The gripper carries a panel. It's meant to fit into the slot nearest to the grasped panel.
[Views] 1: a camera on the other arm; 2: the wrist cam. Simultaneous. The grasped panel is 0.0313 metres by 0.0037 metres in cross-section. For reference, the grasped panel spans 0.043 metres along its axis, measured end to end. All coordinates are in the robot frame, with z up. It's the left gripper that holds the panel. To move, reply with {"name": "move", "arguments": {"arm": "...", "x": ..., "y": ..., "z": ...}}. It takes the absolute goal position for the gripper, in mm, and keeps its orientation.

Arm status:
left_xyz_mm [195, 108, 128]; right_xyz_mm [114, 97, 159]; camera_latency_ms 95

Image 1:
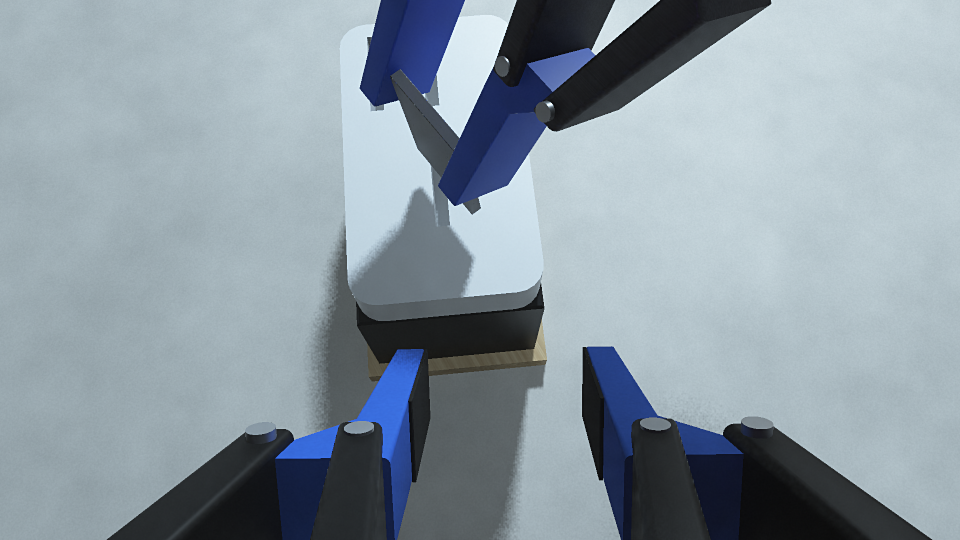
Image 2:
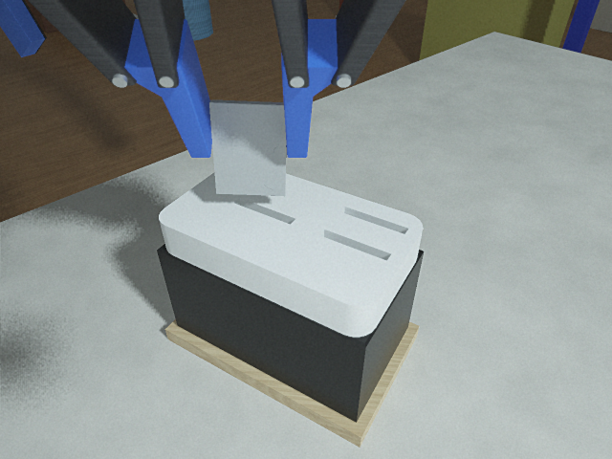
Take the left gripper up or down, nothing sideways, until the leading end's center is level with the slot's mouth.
{"name": "move", "arguments": {"arm": "left", "x": 195, "y": 108, "z": 117}}
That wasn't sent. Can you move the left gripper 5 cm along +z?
{"name": "move", "arguments": {"arm": "left", "x": 195, "y": 108, "z": 178}}
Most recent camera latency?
95 ms
